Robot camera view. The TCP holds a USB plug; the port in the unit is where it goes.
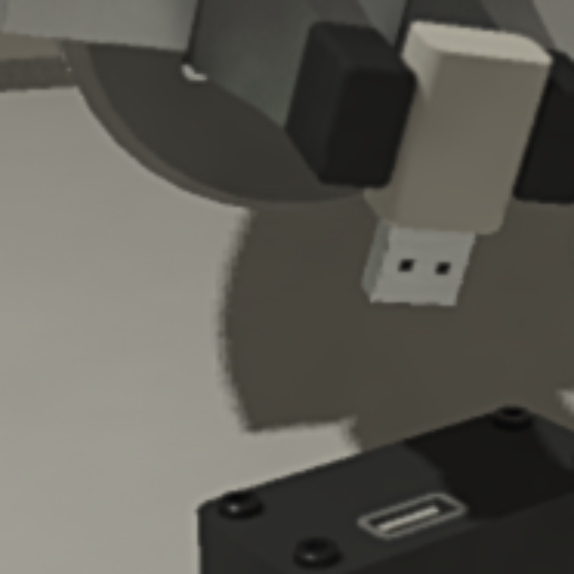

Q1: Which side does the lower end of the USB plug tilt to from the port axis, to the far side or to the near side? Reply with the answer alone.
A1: far side
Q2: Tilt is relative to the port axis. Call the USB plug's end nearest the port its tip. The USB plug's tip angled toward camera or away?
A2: away
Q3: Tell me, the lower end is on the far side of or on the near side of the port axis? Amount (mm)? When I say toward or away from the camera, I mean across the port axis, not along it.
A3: 0.8 mm to the far side
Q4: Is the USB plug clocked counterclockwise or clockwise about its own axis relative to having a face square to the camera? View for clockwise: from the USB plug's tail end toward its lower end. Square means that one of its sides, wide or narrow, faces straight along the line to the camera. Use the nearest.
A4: counterclockwise
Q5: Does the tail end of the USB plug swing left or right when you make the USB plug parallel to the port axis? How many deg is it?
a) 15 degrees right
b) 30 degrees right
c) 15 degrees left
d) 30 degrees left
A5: c
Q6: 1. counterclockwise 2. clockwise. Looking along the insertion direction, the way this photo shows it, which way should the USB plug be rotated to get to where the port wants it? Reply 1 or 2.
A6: 1
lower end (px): [407, 296]
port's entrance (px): [413, 515]
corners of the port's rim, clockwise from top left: [363, 521], [438, 496], [461, 509], [387, 535]
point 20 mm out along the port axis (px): [412, 379]
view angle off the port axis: 64 degrees
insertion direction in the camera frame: [-0.01, 0.94, 0.35]
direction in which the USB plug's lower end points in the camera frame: [-0.27, 0.86, 0.44]
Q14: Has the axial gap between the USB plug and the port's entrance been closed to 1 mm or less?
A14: no
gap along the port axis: 31.4 mm
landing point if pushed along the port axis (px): [408, 513]
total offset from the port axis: 1.0 mm
